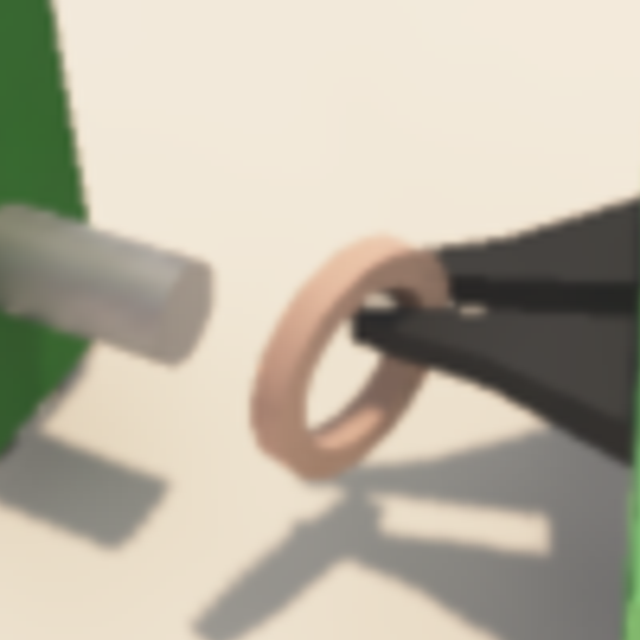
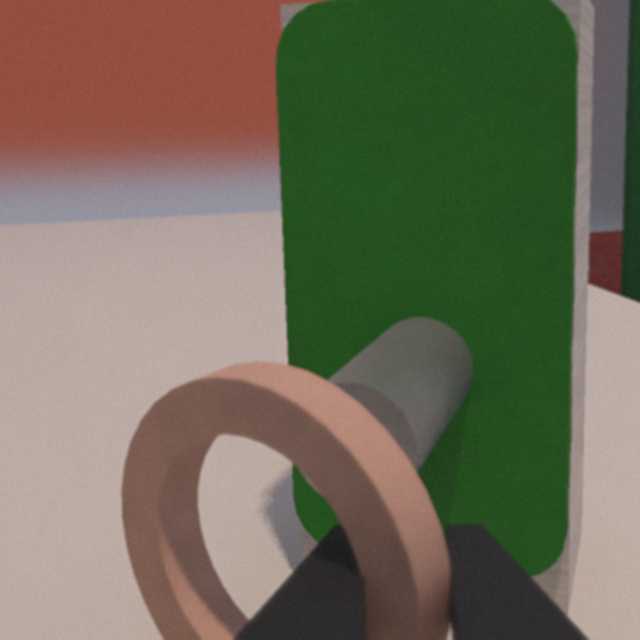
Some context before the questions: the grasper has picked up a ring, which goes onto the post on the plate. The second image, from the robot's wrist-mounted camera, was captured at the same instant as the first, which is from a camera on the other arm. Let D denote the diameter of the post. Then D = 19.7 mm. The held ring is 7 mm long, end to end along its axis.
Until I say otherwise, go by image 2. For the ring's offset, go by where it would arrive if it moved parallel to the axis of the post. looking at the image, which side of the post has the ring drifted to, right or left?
right
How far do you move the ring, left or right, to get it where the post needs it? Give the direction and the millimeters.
2.3 mm left
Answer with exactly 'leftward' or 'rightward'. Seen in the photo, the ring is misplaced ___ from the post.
rightward
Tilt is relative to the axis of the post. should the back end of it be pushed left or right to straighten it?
right
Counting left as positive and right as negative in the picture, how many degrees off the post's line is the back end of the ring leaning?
15°
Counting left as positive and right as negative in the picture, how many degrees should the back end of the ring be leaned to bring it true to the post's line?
-15°
